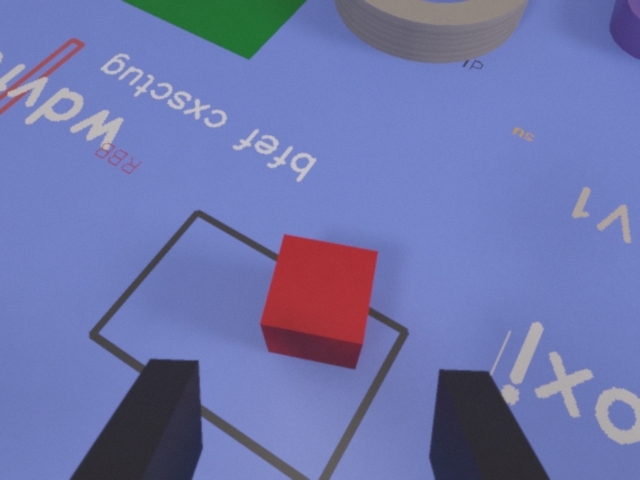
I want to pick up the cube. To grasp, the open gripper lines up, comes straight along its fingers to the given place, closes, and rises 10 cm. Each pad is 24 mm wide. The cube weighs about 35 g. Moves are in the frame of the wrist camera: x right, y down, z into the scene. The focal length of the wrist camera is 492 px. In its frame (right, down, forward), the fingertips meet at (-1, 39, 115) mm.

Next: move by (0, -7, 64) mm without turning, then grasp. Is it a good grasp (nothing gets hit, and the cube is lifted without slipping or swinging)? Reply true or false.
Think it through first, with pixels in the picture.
Open fingertips: (245, 326) and (393, 331)
Their height above the table: 15 mm
Way in: clear.
The fingers overlap it by 21 mm from their tips.
Width at the pads: 35 mm
Once gripped, the pads press on it about 5° from head-on.
Weight: about 35 g
Center of mass: (320, 303)
The pads can hold that.
Answer: true
